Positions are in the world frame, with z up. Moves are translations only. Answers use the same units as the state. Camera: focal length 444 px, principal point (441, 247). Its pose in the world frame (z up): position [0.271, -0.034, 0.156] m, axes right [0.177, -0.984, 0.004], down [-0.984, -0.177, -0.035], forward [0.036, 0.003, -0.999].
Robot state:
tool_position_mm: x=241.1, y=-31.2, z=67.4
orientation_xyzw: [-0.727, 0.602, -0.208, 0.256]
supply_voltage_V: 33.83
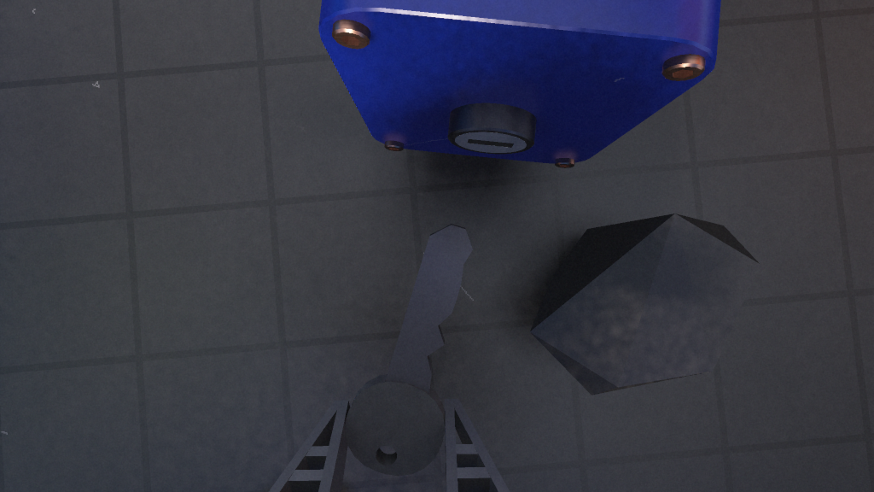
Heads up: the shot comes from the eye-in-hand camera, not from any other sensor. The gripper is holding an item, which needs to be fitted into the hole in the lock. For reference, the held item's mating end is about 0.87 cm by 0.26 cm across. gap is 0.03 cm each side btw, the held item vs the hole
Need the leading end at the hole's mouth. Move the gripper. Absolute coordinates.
x=260.3, y=-35.0, z=55.2

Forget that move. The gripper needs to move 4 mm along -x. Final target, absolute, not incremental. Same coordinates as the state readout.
x=237.1, y=-31.2, z=67.4
